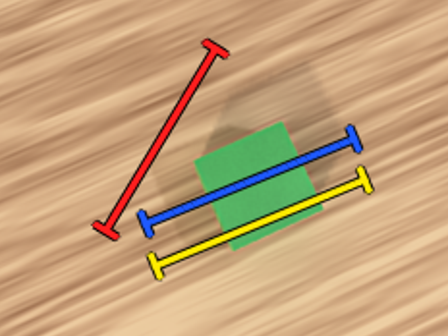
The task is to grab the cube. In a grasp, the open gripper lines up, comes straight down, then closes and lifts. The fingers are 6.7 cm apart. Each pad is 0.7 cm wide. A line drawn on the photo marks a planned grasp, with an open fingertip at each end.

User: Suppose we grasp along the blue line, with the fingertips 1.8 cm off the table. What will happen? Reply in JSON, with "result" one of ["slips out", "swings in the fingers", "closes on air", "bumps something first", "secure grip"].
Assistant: {"result": "secure grip"}
